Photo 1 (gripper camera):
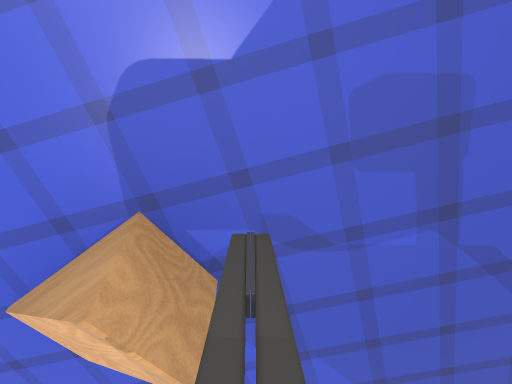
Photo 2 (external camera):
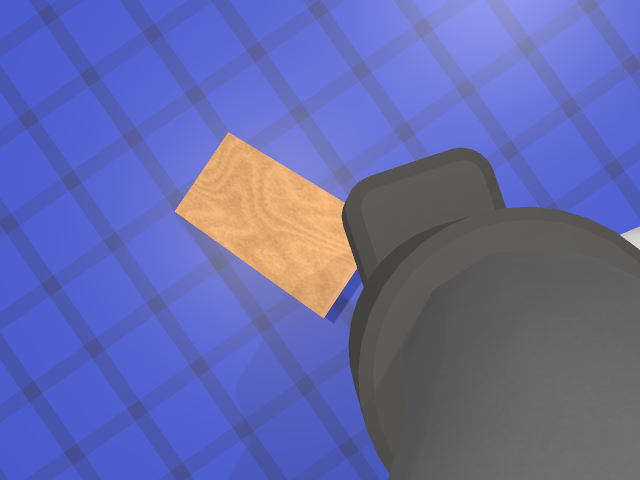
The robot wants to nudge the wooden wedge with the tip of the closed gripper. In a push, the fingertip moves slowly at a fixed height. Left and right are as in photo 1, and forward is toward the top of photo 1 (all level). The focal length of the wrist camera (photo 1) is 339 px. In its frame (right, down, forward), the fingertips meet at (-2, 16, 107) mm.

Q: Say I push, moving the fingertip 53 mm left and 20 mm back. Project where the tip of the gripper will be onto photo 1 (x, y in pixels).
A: (98, 290)

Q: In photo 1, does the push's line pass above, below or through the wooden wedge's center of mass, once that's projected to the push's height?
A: Above it

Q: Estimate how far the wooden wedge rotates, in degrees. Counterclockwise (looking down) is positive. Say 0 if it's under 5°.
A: 25

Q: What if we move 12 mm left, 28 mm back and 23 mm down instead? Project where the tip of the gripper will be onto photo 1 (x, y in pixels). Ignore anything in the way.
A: (221, 259)

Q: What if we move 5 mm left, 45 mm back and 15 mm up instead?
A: (236, 371)

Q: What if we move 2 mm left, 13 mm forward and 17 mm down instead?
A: (244, 182)
